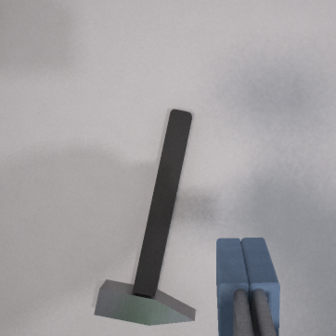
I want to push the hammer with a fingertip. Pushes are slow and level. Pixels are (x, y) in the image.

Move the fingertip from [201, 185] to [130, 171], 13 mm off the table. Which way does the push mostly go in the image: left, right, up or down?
left

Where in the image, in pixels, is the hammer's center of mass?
[141, 291]

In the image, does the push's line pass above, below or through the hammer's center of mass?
Above it

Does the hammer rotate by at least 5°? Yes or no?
Yes
